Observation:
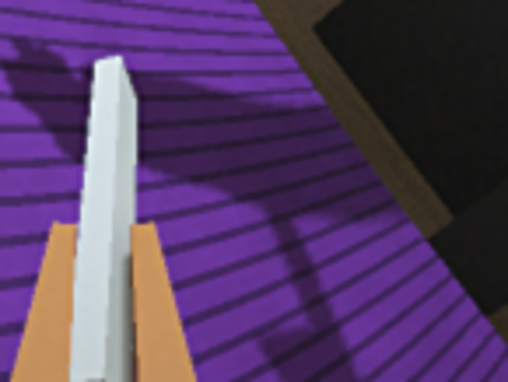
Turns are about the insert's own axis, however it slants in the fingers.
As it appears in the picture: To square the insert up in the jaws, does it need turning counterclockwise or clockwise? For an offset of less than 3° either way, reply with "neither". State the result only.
clockwise

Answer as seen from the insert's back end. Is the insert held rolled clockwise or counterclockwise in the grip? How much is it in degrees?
counterclockwise, 17°

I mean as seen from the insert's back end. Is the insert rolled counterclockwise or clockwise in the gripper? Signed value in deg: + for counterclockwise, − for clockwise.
17

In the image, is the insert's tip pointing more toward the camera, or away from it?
away
